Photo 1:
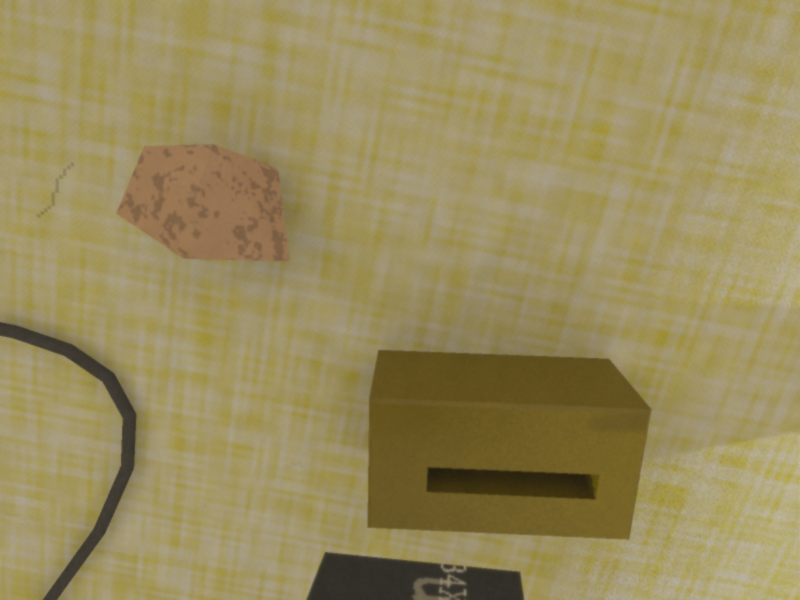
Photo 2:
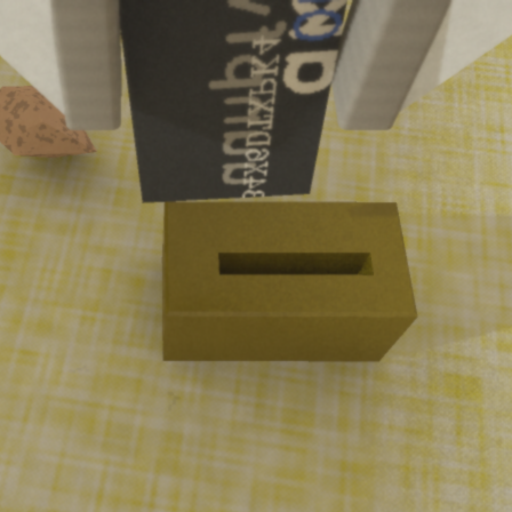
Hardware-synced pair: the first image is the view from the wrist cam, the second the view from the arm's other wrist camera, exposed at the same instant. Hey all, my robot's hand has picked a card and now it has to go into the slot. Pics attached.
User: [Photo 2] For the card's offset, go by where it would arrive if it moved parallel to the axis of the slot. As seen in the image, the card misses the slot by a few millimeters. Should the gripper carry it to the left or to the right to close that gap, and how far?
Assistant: To the right, 13.6 mm
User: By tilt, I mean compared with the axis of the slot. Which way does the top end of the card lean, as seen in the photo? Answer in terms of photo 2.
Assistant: Left
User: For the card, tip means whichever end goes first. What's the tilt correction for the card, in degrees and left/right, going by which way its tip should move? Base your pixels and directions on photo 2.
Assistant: 6° left
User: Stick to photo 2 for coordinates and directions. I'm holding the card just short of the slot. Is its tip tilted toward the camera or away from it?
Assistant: Toward the camera.
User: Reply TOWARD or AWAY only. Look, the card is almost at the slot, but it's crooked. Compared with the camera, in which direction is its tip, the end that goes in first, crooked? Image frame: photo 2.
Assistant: TOWARD
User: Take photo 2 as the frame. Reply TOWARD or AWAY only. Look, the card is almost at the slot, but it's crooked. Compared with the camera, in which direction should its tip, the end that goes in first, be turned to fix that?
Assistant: AWAY
